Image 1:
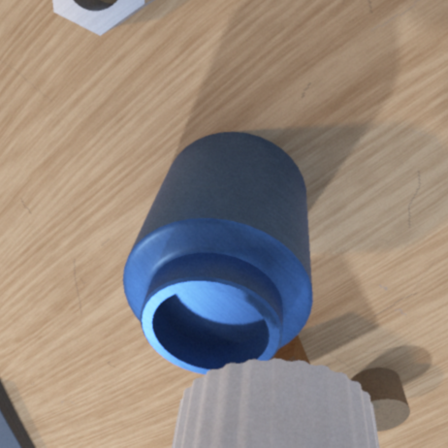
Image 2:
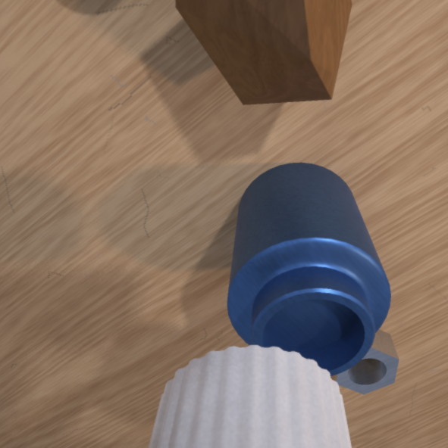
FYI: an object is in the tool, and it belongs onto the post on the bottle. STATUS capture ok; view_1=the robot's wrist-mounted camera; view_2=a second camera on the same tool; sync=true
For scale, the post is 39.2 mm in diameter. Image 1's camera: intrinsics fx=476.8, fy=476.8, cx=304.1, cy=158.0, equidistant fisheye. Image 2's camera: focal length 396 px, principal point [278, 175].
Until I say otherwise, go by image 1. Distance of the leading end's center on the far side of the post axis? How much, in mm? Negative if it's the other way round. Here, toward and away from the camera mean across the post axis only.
0.9
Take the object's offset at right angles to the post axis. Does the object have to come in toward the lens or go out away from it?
in
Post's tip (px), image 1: [209, 333]
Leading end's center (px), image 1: [276, 418]
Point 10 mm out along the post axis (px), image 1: [205, 361]
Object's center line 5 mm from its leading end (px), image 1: [276, 435]
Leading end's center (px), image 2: [252, 409]
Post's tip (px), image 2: [313, 338]
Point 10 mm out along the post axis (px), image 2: [317, 366]
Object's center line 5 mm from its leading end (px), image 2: [251, 429]
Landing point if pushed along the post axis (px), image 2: [255, 331]
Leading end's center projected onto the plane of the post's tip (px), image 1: [277, 343]
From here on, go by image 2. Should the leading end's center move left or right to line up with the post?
Right
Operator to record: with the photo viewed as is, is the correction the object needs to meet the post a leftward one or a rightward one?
Rightward
